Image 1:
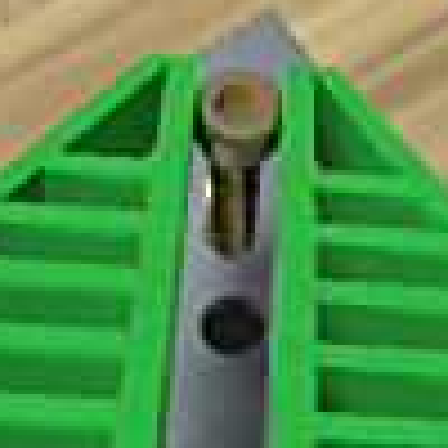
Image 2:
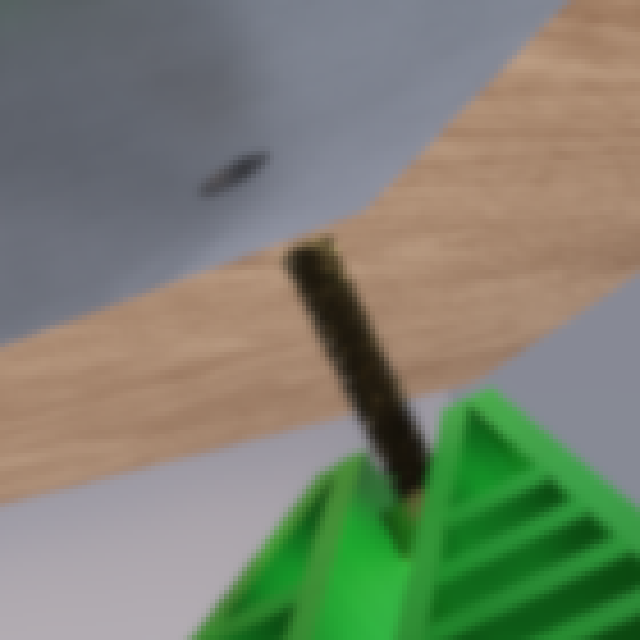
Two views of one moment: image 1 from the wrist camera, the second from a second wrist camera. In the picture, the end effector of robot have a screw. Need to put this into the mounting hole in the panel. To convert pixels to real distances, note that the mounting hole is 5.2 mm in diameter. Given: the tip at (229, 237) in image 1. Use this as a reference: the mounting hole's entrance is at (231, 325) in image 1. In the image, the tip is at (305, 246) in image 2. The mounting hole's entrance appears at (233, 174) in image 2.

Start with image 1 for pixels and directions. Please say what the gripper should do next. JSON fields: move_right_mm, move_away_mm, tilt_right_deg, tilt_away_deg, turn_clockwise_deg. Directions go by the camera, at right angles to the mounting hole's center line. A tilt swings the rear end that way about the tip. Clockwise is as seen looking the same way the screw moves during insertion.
{"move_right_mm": -0.8, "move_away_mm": -5.2, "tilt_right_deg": -5, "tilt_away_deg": 1, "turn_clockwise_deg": 0}
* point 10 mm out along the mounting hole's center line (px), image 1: (224, 272)
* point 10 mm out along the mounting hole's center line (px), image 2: (312, 311)
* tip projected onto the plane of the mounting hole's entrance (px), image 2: (266, 178)
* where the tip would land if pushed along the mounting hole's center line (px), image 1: (233, 264)
